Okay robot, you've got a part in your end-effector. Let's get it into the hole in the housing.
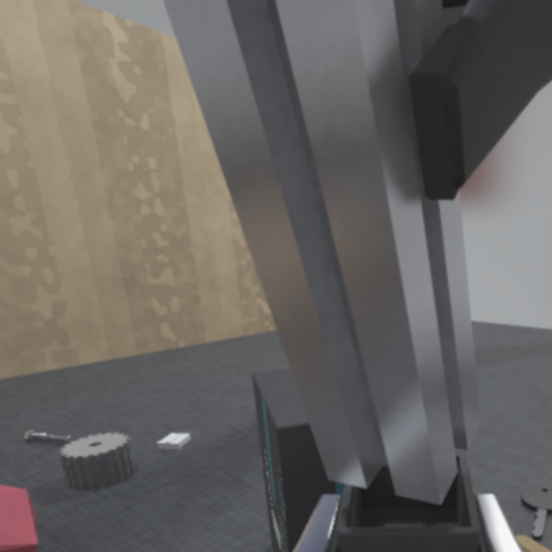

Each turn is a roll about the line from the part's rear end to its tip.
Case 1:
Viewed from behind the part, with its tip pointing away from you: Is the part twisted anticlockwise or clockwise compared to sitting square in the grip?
Clockwise
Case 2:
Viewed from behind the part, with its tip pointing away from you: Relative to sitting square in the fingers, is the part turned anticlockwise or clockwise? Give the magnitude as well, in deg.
Clockwise, 3°
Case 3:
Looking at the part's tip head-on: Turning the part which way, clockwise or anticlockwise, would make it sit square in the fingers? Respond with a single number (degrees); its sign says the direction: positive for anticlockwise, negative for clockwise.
-3
